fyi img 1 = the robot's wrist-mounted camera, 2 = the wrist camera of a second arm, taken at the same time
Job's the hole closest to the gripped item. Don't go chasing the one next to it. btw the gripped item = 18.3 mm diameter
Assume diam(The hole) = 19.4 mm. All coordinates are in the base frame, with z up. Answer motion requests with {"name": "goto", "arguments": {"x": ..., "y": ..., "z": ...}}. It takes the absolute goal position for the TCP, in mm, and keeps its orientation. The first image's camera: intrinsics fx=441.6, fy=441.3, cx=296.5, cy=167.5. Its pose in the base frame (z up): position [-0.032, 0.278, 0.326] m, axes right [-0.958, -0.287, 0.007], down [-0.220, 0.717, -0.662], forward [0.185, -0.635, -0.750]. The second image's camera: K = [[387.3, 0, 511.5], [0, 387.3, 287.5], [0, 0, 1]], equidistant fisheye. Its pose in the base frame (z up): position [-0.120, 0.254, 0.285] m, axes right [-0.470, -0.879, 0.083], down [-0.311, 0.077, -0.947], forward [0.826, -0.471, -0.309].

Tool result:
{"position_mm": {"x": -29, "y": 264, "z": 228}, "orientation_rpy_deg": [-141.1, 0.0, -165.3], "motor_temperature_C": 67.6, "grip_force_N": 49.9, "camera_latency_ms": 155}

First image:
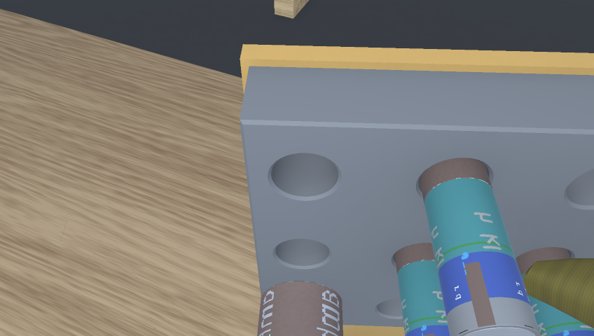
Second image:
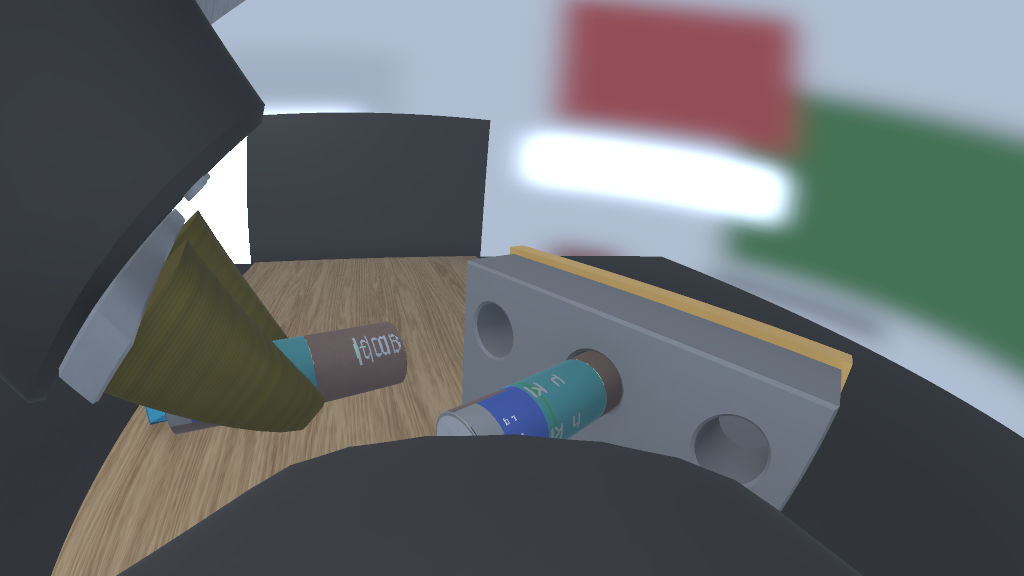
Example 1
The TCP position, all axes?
{"x": -29, "y": 264, "z": 228}
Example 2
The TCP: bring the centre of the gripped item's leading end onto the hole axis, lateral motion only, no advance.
{"name": "goto", "arguments": {"x": -29, "y": 264, "z": 226}}
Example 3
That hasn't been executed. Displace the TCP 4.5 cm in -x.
{"name": "goto", "arguments": {"x": -74, "y": 264, "z": 228}}
